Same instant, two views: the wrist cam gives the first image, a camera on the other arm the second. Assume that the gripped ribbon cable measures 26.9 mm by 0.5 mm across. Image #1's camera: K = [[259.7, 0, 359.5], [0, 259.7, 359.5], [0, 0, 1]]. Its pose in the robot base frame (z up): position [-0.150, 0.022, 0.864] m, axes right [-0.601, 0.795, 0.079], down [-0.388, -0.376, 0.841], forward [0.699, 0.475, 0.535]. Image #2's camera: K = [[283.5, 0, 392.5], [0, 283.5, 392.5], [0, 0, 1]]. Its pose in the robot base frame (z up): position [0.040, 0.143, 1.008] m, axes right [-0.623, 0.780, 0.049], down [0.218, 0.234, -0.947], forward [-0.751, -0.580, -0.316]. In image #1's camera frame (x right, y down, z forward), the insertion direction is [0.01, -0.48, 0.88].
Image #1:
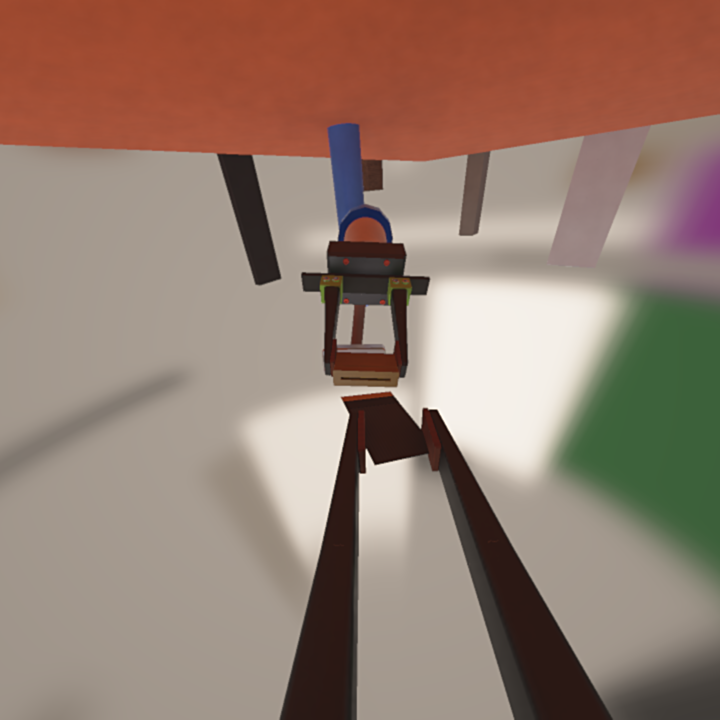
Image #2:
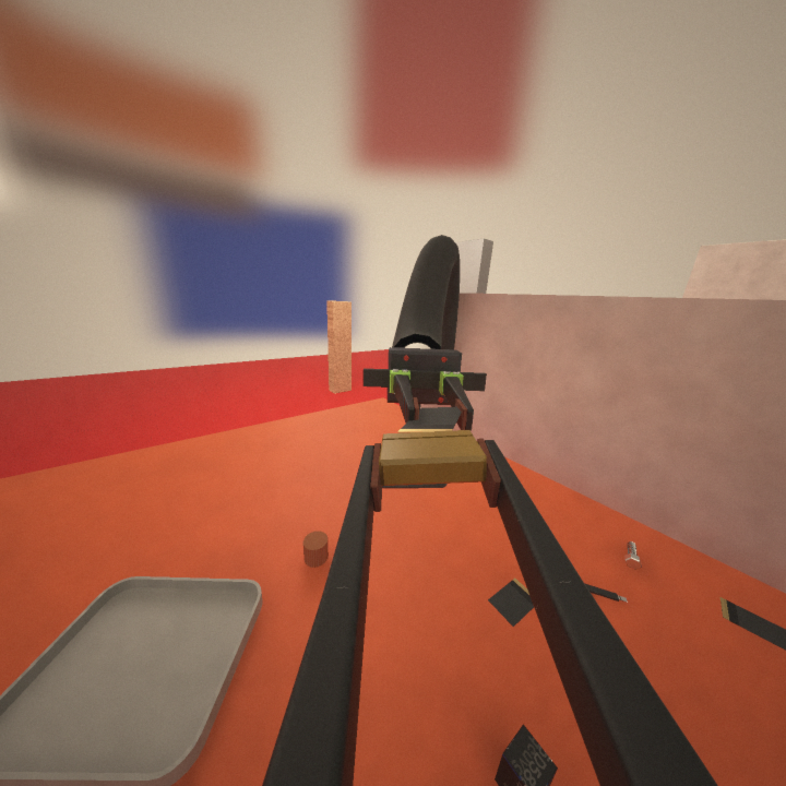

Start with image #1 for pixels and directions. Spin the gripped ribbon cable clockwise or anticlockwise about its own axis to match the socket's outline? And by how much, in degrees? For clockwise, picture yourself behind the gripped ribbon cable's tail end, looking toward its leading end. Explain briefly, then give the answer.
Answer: Across its leading end, its midline runs from [341, 396] to [389, 391]
Matched to the socket, that would run from [341, 398] to [389, 389]
So it's rolled about 5° clockwise
=> anticlockwise, 5 degrees
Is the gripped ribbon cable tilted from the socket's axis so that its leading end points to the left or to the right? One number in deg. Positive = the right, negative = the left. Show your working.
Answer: Leading end at [366, 394]
30 mm back along its center line: [393, 435]
If it were straight, that would be at [367, 439]
The difference has a component of 26.3 px to the right
At about 2.51 px/mm, that's 26.3 / 2.51 = 10.5 mm
Its tail end leans asin(10.5 / 30) = 20° that way, so its leading end points to the left
=> -20
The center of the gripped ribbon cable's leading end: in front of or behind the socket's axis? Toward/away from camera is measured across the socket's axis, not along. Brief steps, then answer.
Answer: Leading end at [366, 394], socket at [365, 379]
Gap along the axis ≈ 17.2 mm
Pushed straight in, it lands at [365, 375]
Its miss has a component of 3.5 px toward the viewer
Scale that way ≈ 1.51 px/mm
Offset = 3.5 / 1.51 = 2.3 mm
=> in front
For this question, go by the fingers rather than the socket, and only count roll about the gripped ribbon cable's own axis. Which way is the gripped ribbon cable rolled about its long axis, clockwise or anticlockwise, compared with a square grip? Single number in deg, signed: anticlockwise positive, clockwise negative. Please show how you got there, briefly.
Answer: Across its leading end, its midline runs from [341, 396] to [389, 391]
Square in the fingers, that would run from [341, 401] to [389, 387]
So it's rolled about 11° clockwise
=> -11
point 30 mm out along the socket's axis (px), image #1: [366, 415]
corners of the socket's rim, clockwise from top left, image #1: [340, 377], [390, 378], [390, 380], [341, 379]
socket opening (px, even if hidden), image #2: [426, 443]
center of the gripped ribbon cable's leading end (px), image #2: [423, 432]
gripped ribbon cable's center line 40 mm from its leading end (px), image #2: [441, 408]
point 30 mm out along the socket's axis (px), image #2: [421, 418]
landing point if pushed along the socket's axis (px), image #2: [426, 448]
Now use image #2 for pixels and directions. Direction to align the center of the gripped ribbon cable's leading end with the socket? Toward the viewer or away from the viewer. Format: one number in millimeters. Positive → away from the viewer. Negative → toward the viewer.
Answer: -2.3
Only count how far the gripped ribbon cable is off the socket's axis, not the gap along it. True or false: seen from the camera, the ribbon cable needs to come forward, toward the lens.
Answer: True
